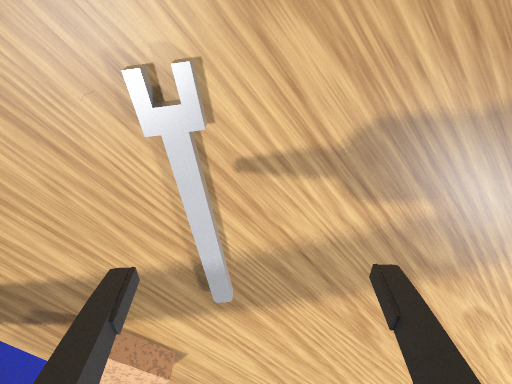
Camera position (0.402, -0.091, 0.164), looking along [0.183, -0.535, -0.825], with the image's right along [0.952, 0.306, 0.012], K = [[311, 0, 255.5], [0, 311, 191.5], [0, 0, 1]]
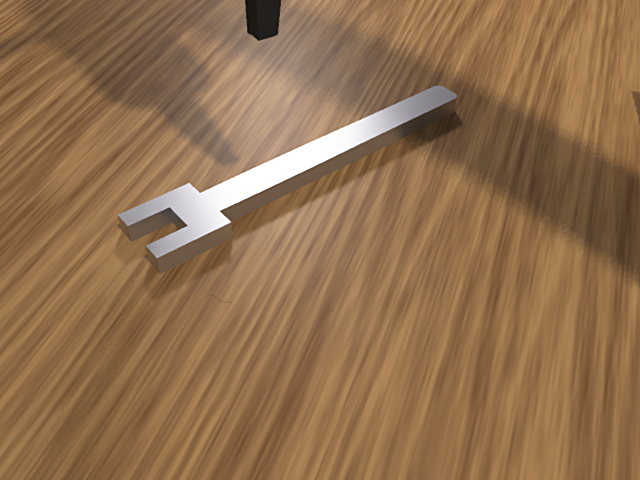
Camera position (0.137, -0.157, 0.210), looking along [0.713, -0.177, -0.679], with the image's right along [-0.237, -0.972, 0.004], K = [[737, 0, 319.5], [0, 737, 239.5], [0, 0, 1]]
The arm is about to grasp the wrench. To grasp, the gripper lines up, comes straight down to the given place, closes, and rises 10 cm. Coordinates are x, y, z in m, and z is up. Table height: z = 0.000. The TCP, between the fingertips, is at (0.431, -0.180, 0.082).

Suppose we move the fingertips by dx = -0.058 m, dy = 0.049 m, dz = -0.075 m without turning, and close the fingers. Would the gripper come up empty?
Yes

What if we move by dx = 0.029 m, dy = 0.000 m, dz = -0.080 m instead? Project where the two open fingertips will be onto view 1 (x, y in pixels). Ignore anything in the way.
(224, 180) and (370, 179)

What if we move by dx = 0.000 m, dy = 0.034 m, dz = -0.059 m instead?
(181, 133) and (367, 131)

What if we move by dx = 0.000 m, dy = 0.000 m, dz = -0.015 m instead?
(148, 246) and (359, 243)
